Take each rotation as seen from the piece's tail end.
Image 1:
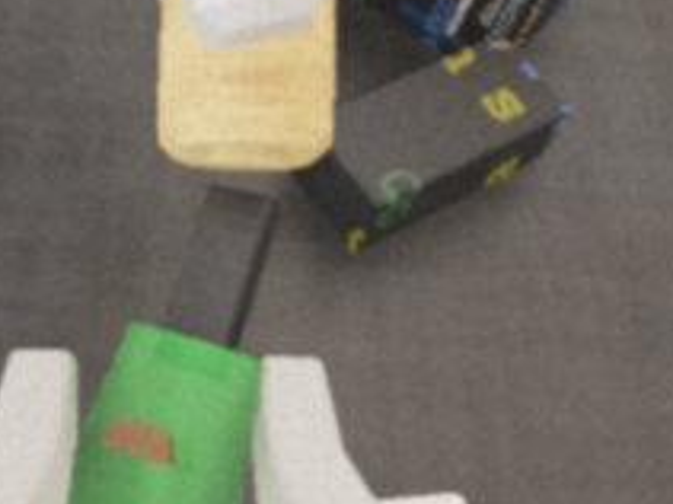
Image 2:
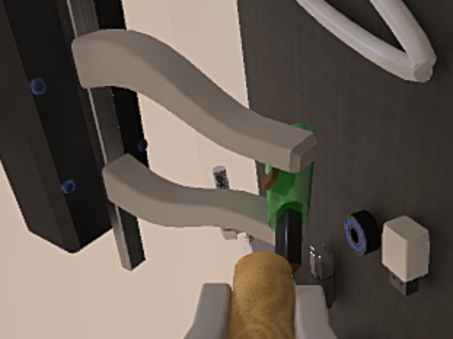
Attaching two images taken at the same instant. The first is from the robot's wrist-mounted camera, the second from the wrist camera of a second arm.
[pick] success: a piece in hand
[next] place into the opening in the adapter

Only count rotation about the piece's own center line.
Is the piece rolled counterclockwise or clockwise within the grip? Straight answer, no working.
counterclockwise
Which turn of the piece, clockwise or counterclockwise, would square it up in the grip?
clockwise
